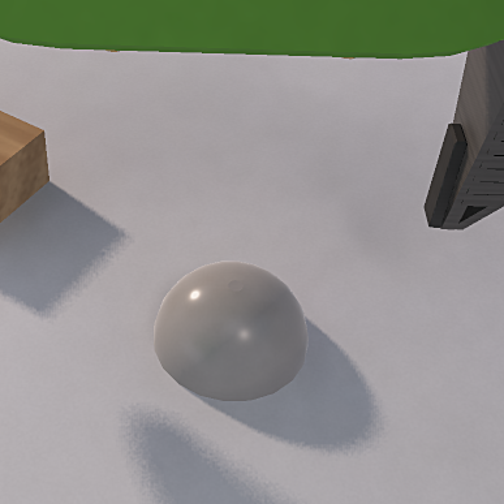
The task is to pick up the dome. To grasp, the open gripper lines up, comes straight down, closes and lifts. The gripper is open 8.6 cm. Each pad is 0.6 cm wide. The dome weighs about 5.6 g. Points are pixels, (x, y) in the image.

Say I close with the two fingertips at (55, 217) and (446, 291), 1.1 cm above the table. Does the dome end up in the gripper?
No.
